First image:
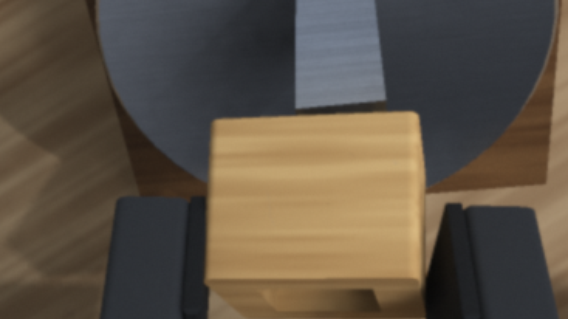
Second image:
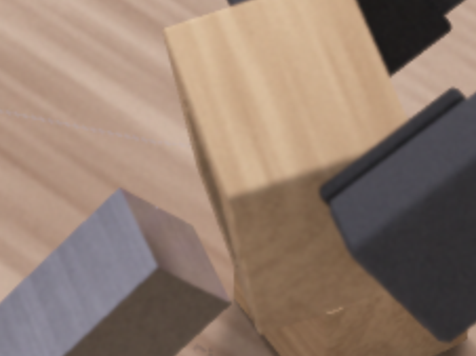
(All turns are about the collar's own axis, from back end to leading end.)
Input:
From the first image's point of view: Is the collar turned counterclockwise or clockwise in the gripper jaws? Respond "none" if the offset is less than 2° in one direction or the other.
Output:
counterclockwise

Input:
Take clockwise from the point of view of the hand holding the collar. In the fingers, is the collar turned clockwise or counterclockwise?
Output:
counterclockwise

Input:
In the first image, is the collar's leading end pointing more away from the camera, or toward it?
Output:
away
